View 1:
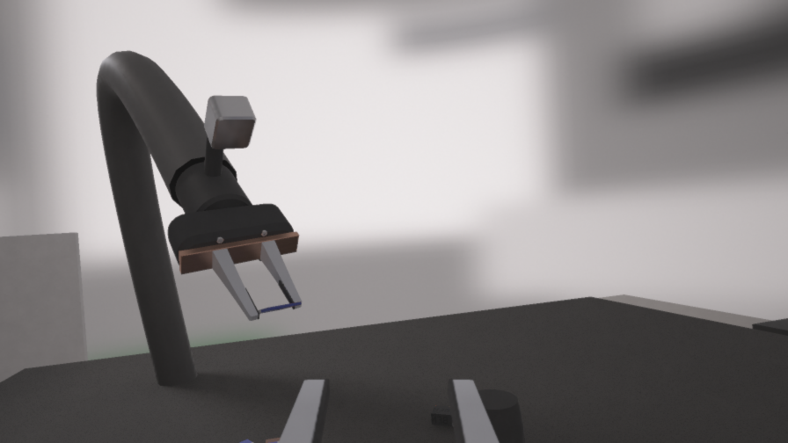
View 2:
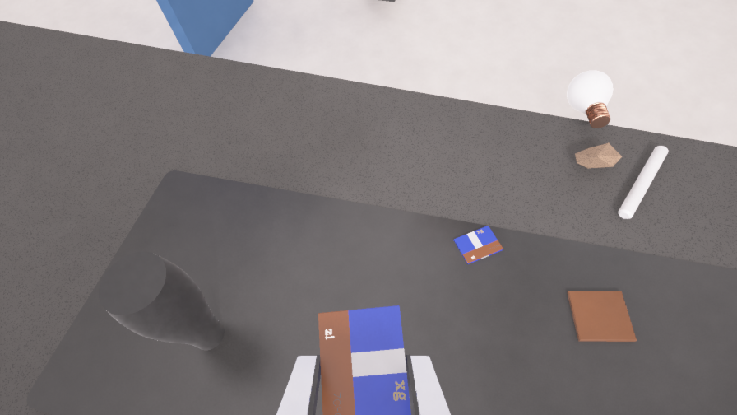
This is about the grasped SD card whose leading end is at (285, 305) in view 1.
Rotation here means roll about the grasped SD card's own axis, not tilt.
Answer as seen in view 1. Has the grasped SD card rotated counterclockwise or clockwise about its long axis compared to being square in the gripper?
Clockwise

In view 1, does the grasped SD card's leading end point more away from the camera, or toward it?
Toward
